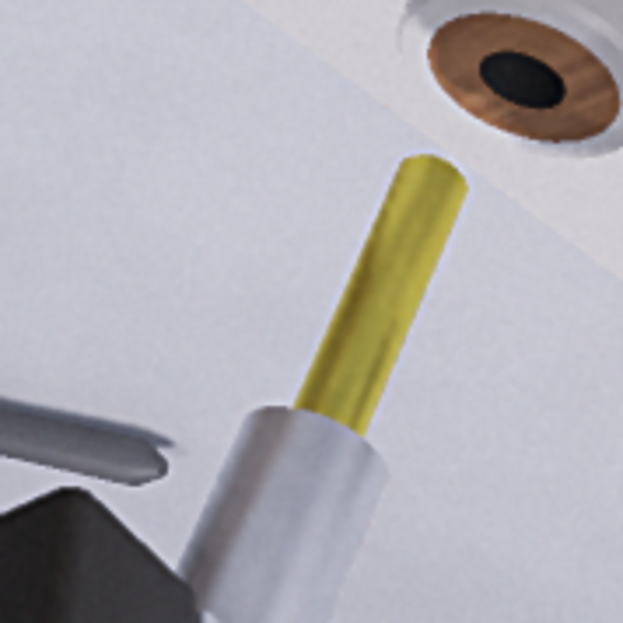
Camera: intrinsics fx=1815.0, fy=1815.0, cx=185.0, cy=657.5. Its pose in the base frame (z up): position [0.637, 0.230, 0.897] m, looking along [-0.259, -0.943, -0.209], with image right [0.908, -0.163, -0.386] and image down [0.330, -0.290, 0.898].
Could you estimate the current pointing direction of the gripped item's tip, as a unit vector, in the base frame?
[-0.02, -0.12, -0.99]
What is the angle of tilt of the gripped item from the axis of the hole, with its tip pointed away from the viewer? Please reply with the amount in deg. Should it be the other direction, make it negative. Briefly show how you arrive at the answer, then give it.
If it were straight, the gripped item would be seen about 61° from end-on
It's seen about 54° from end-on
Its back end leans 61 - 54 = 7° toward the viewer, so its tip points away from the viewer
=> +7
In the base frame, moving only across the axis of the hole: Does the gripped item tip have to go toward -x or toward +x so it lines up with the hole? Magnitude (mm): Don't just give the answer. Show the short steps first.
Move to the right ≈ 2.3 mm, along [0.97, -0.23, 0.00]
Move away from the viewer ≈ -2.2 mm, along [-0.23, -0.97, 0.00]
x: 2.3 × 0.97 + -2.2 × -0.23 = 2.7 mm
=> 2.7 mm +x
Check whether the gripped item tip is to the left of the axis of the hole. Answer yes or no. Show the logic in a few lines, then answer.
Tip at (436, 172), hole at (522, 80)
Gap along the axis ≈ 5.5 mm
Pushed straight in, it lands at (473, 84)
Its miss has a component of 43.6 px to the left
Scale that way ≈ 18.87 px/mm
Offset = 43.6 / 18.87 = 2.3 mm
=> Yes
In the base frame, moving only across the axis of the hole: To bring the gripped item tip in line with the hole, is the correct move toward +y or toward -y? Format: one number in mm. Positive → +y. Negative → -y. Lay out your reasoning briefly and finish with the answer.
Move to the right ≈ 2.3 mm, along [0.97, -0.23, 0.00]
Move away from the viewer ≈ -2.2 mm, along [-0.23, -0.97, 0.00]
y: 2.3 × -0.23 + -2.2 × -0.97 = 1.6 mm
=> +1.6
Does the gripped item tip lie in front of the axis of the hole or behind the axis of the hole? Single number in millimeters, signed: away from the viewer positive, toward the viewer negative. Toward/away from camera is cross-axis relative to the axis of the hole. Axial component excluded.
+2.2
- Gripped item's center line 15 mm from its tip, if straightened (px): (331, 418)
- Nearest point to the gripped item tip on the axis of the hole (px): (485, 169)
